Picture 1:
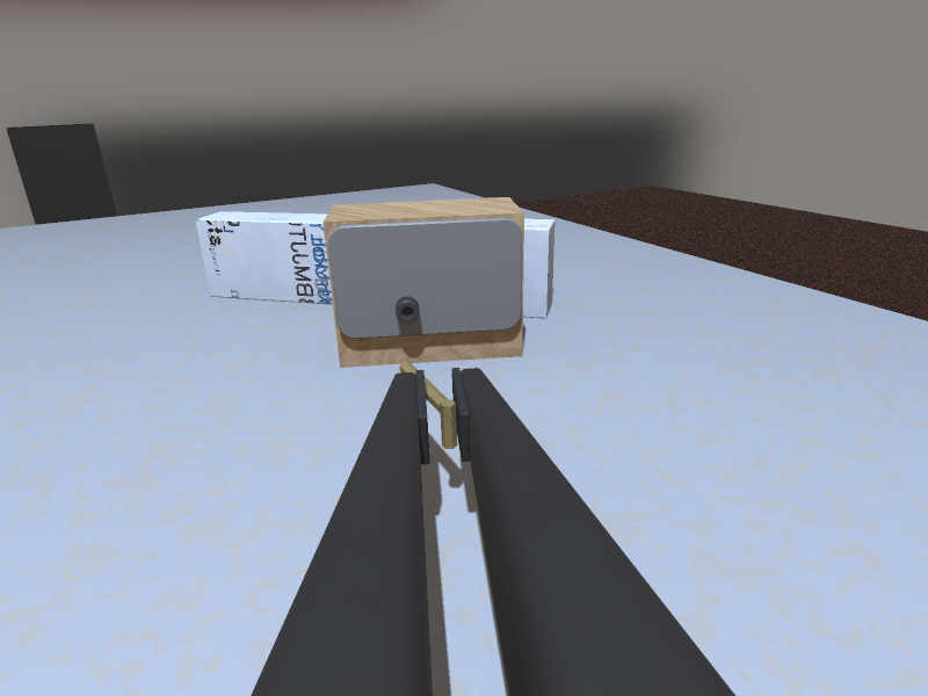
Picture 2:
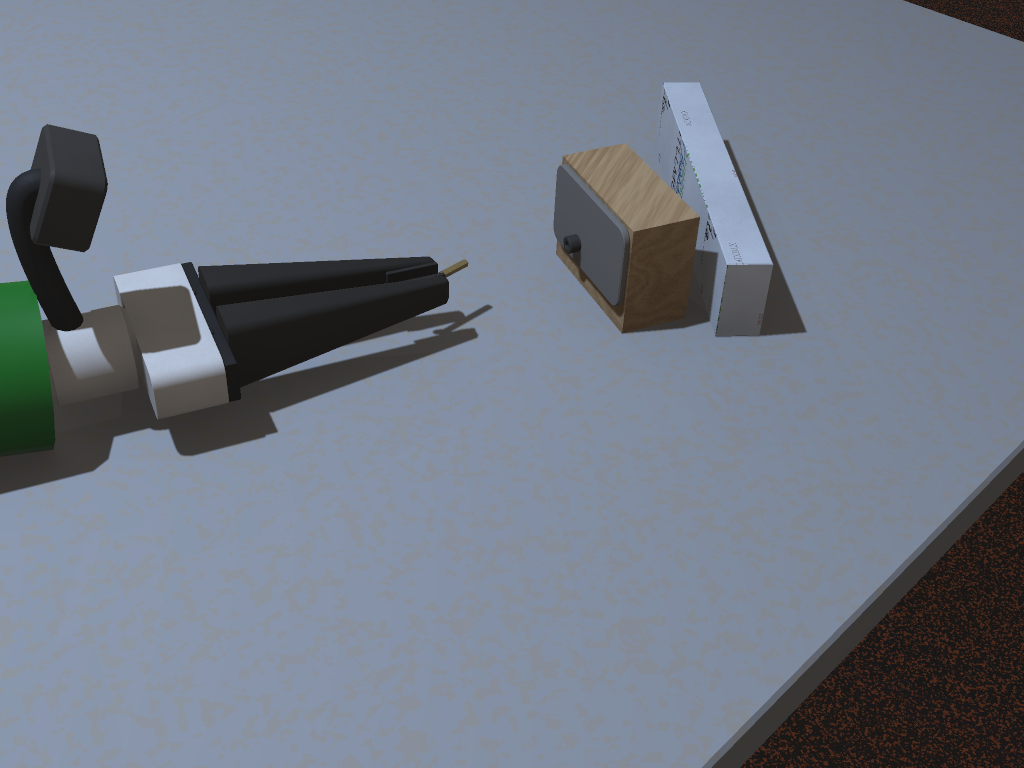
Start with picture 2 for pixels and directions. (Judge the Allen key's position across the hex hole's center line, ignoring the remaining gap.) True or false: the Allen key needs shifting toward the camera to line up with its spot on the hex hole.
False
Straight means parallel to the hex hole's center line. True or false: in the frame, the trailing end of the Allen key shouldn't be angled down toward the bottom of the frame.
True
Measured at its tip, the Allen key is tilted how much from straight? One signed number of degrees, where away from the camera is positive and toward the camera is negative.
+18°
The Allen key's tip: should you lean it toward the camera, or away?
toward
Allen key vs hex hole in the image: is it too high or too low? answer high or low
high
